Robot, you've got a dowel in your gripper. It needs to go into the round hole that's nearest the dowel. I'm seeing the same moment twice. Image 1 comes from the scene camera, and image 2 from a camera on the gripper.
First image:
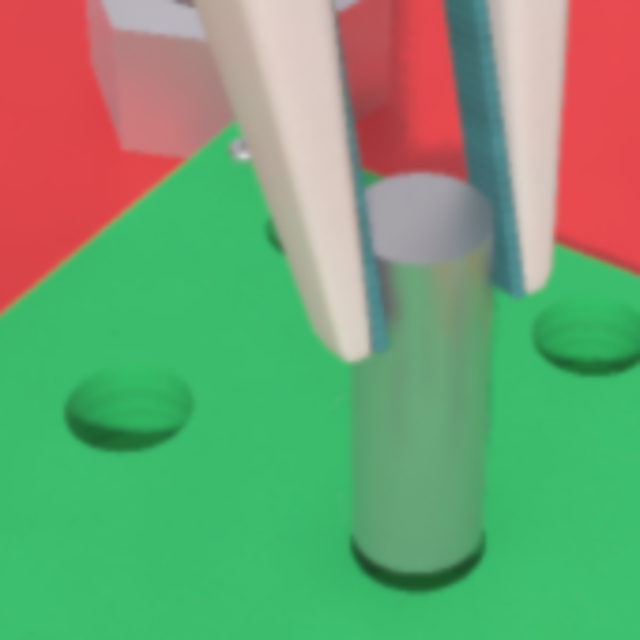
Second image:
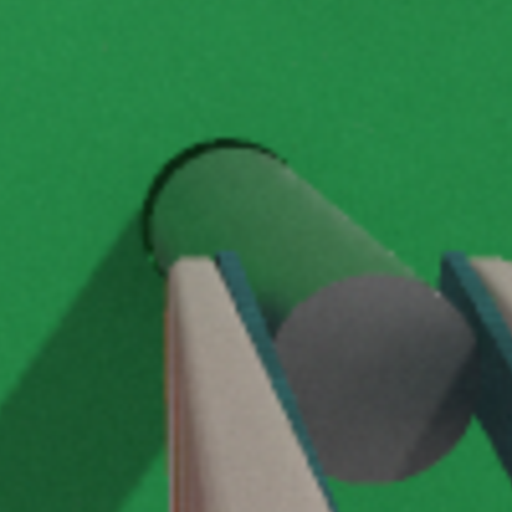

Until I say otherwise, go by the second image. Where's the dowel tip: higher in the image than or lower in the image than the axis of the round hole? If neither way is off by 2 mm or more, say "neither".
neither
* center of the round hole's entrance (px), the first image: (418, 540)
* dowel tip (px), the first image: (417, 523)
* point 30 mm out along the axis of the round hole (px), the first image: (420, 320)
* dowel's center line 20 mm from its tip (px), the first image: (419, 378)
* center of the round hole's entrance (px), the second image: (224, 221)
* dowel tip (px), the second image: (232, 228)
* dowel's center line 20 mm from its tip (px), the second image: (293, 293)
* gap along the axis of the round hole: 2.7 mm
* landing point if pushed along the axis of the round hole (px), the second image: (226, 221)
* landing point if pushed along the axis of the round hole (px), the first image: (417, 541)
